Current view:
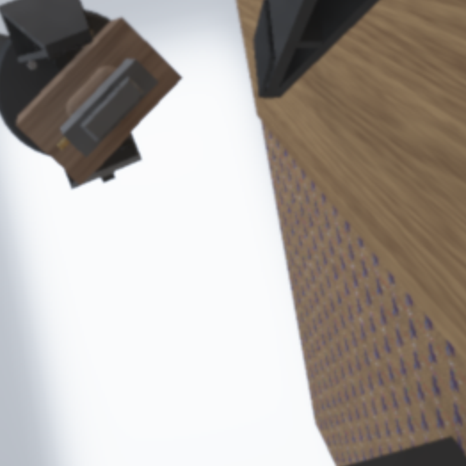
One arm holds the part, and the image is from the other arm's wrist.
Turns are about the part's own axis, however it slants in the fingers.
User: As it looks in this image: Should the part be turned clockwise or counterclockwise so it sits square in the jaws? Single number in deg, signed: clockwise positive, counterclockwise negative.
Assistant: 24
